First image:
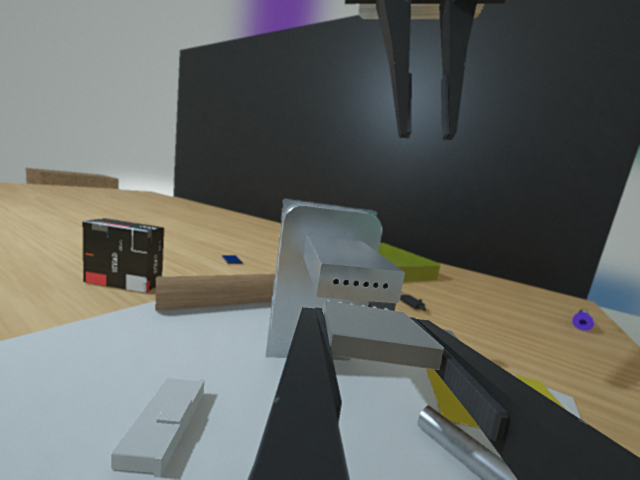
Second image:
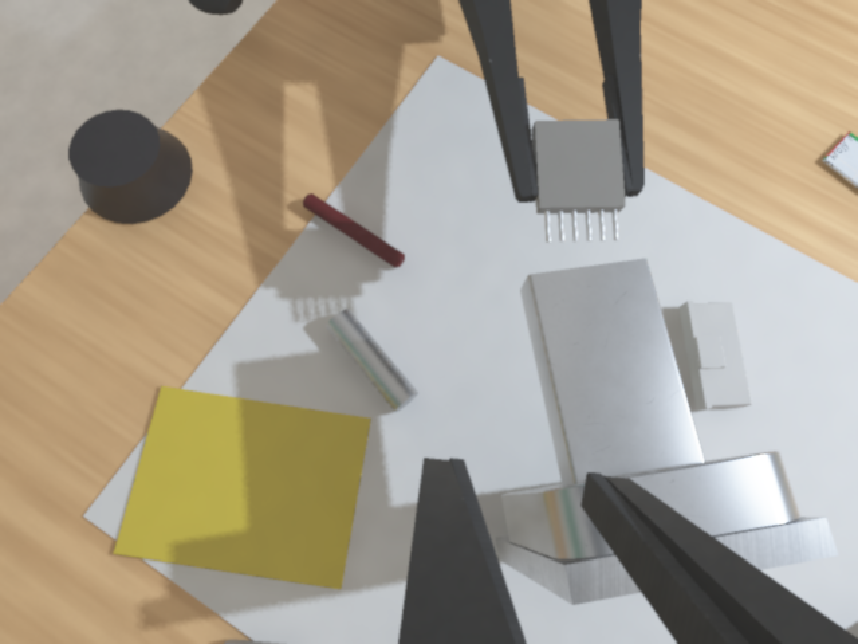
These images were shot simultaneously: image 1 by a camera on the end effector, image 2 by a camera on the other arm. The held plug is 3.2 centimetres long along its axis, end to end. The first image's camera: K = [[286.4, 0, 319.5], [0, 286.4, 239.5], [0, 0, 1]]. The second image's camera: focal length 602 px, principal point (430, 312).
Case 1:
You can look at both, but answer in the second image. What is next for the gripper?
Swing the held plug's rear end 10° left and 6° to the far side, pivoting on its tip. Shift the held plug 2.2 mm left and 4.6 mm to the near side. Then push it straight in.

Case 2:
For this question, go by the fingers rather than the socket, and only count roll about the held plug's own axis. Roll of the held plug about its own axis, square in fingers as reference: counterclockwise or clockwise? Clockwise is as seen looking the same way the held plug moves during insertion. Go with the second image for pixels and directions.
clockwise
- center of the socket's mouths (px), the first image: (361, 284)
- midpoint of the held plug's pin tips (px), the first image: (357, 306)
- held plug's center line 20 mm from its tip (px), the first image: (372, 329)
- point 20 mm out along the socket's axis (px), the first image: (382, 311)
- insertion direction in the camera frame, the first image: [-0.15, -0.21, 0.97]
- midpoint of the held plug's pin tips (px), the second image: (582, 241)
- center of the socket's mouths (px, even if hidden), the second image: (581, 275)
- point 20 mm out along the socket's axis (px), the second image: (563, 202)
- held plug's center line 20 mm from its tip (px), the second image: (577, 166)
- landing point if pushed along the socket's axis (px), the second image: (592, 278)
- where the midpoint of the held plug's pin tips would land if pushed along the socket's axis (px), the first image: (349, 293)
